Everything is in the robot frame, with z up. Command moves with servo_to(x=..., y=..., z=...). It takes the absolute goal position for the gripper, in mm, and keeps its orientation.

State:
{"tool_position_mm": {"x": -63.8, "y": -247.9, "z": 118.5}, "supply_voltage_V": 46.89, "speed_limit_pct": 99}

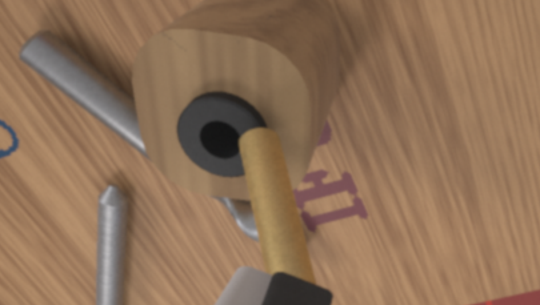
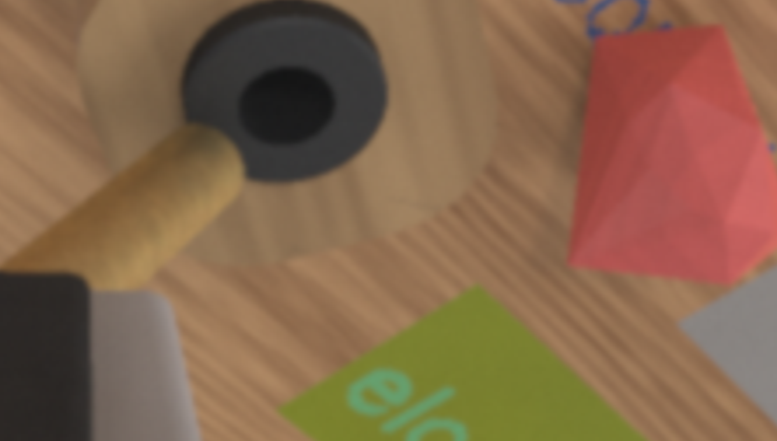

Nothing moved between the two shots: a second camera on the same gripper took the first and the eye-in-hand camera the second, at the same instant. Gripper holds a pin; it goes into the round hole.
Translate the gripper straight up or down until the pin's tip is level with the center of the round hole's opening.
servo_to(x=-63.8, y=-247.9, z=117.0)
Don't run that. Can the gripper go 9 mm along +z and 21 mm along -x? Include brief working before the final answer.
Now at {"x": -63.8, "y": -247.9, "z": 118.5}
Move by {"x": -21.0, "y": 0.0, "z": 9.0}
x: -63.8 - 21.0 = -84.8
y: -247.9 + 0.0 = -247.9
z: 118.5 + 9.0 = 127.5
Final answer: servo_to(x=-84.8, y=-247.9, z=127.5)
